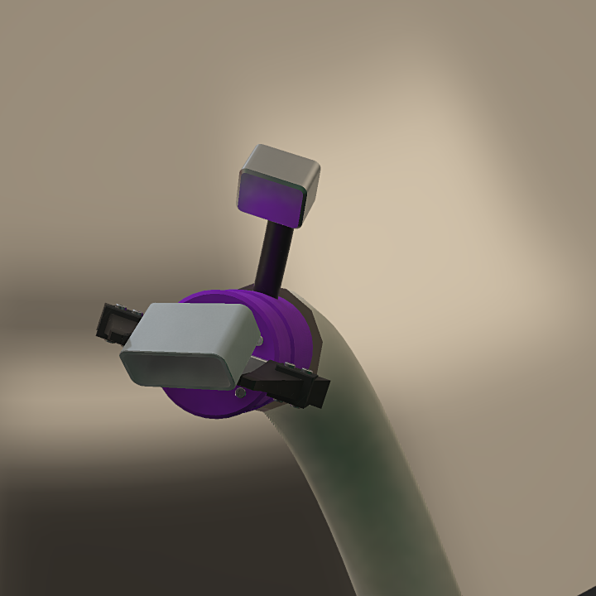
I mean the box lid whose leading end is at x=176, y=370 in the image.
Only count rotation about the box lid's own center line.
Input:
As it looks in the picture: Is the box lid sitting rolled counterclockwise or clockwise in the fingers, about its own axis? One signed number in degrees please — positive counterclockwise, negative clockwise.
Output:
+24

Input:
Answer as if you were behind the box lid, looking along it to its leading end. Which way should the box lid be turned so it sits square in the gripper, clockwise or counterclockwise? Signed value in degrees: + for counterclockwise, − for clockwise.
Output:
+24
